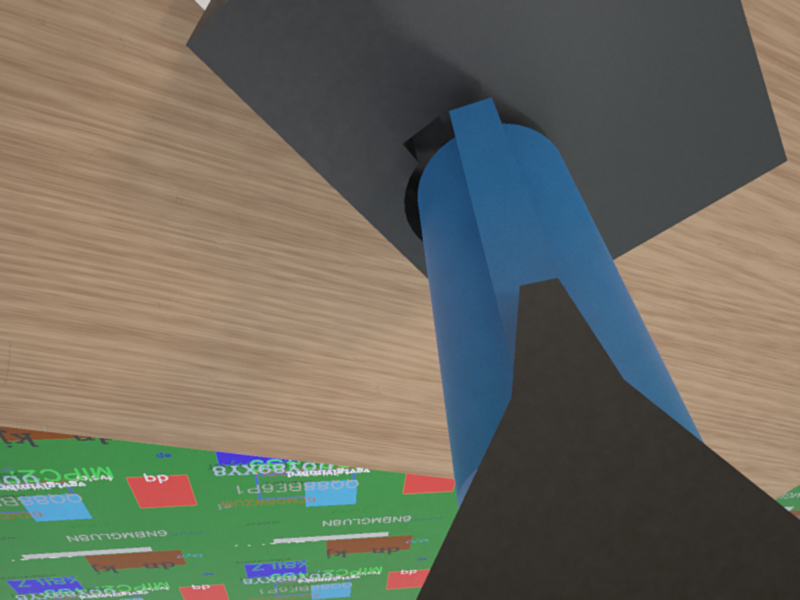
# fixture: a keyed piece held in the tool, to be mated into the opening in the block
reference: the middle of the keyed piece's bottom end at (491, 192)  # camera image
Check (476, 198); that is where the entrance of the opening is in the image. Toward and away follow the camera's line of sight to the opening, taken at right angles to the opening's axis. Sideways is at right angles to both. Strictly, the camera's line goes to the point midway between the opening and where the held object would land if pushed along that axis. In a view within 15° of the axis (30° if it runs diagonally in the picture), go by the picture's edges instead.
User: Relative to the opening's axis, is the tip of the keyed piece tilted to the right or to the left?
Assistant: right
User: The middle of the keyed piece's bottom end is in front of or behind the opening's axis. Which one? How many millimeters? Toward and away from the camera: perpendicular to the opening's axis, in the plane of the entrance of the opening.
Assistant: 3 mm in front
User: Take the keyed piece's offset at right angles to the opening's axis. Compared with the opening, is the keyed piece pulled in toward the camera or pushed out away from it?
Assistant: Pulled in
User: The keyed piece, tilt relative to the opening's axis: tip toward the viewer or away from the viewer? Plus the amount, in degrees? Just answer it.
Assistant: 1 degree toward
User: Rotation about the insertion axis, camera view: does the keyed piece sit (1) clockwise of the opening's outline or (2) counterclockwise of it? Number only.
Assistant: 1
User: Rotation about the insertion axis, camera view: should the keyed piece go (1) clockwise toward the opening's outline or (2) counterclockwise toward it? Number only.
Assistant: 2
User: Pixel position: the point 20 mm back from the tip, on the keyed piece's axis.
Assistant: (506, 243)
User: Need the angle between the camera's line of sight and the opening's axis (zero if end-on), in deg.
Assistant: 35
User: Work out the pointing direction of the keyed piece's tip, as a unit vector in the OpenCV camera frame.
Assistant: [-0.05, -0.70, 0.71]
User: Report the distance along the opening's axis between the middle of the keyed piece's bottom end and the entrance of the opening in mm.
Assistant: 5 mm
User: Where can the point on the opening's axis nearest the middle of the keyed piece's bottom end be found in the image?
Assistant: (480, 208)
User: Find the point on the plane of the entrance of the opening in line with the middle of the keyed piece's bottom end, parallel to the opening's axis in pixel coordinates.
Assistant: (487, 182)
